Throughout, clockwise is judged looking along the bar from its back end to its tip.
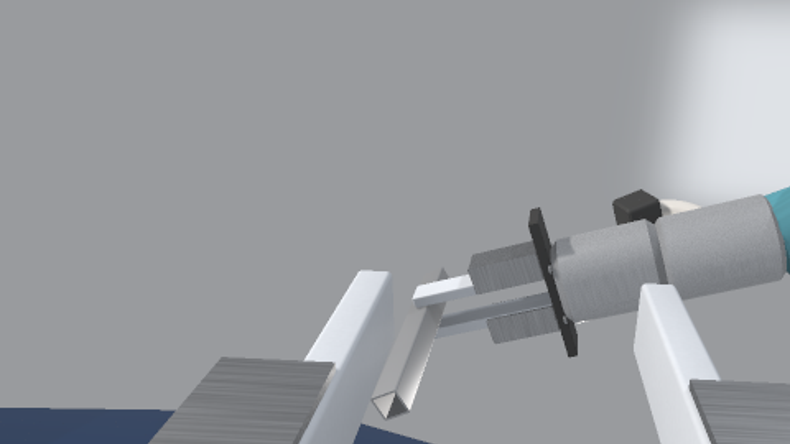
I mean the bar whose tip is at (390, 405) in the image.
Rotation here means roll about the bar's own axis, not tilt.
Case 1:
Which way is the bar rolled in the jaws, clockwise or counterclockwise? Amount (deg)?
Clockwise, 9.5 degrees
